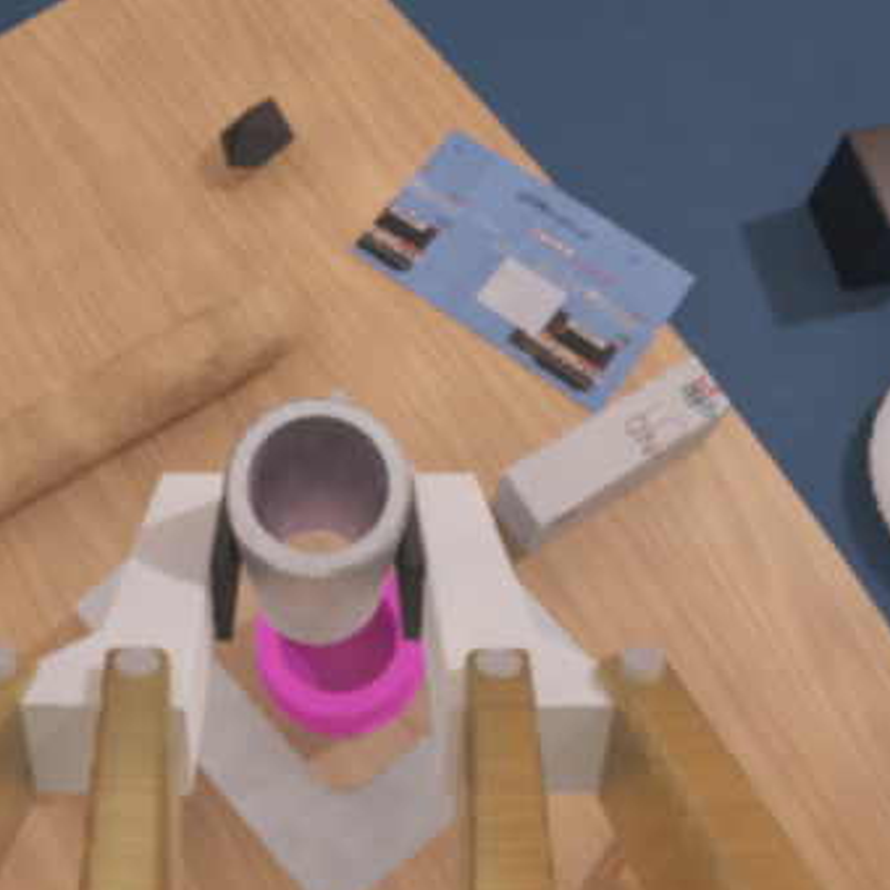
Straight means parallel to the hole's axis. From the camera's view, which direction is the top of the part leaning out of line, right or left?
Right
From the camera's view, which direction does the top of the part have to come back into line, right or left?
Left
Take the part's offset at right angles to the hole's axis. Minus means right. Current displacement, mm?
1.1 mm
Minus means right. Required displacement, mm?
-1.1 mm
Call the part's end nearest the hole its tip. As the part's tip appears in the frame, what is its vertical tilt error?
Tip tilted up
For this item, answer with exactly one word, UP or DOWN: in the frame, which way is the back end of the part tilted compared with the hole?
DOWN
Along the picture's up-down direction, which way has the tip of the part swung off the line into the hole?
Upward
